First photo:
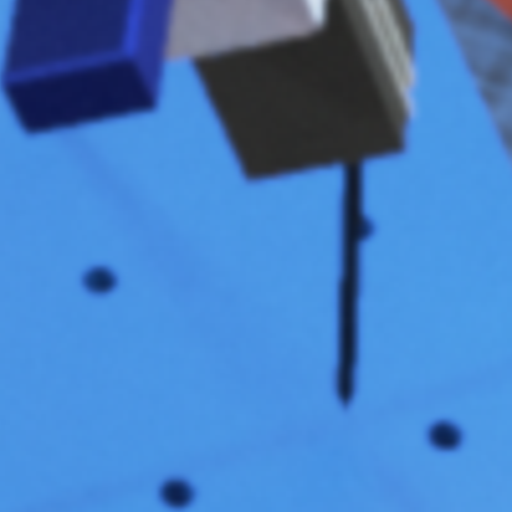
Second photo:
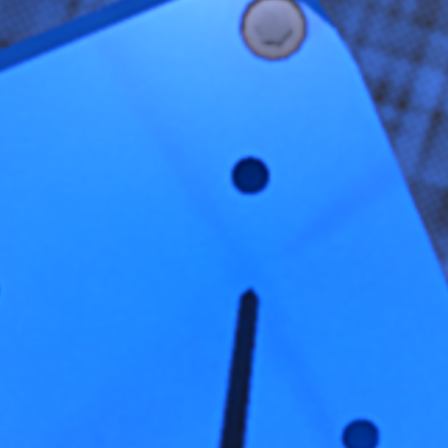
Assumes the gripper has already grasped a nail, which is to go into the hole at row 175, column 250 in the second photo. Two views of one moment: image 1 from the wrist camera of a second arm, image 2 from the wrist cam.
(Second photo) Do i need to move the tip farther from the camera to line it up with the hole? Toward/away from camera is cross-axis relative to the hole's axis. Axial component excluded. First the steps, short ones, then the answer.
The second photo: tip at (250, 288), hole at (250, 175)
The first photo: tip at (345, 410), hole at (445, 435)
Let g be the gap along the axis, d the offset away from the second photo's camera, and s the offset to the right in the second photo
s ≈ -0.5 mm
In the second photo it looks 9.8 mm out along the axis: 0.22 g + 0.97 d + 0.01 s = 9.8
In the first photo it looks 0.7 mm out along the axis: 0.61 g - 0.11 d - 0.79 s = 0.7
Solving: g = 2.2 mm, d = 9.6 mm
Final answer: no

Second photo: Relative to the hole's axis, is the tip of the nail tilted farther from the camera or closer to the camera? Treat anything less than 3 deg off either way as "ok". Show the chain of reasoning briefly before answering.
Tip at (250, 288)
20 mm back along its center line: (238, 389)
If it were straight, that would be at (254, 370)
The difference has a component of 18.7 px farther from the camera
At about 13.08 px/mm, that's 18.7 / 13.08 = 1.4 mm
Its back end leans asin(1.4 / 20) = 4° that way, so its tip points closer to the camera
Final answer: closer

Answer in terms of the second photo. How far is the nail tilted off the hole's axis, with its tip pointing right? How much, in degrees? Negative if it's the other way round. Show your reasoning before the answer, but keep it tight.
Tip at (250, 288)
20 mm back along its center line: (238, 389)
If it were straight, that would be at (254, 370)
The difference has a component of 16.8 px left
At about 13.38 px/mm, that's 16.8 / 13.38 = 1.3 mm
Its back end leans asin(1.3 / 20) = 4° that way, so its tip points right
Final answer: 4
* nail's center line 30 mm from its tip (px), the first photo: (352, 182)
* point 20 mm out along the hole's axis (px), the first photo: (471, 301)
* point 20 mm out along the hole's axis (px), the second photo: (253, 235)
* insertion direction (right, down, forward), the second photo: [-0.06, -0.06, 1.00]
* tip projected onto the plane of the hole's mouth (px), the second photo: (250, 281)
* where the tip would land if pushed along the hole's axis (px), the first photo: (343, 424)

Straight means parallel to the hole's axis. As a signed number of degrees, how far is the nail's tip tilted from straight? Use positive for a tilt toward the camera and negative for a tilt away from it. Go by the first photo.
+3°

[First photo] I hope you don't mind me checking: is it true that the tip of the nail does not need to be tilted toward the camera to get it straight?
Yes

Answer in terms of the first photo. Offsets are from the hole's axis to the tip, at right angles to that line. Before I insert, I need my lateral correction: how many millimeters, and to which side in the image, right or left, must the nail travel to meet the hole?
9.6 mm, right

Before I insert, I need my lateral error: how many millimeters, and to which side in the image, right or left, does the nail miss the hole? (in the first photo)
9.6 mm, left
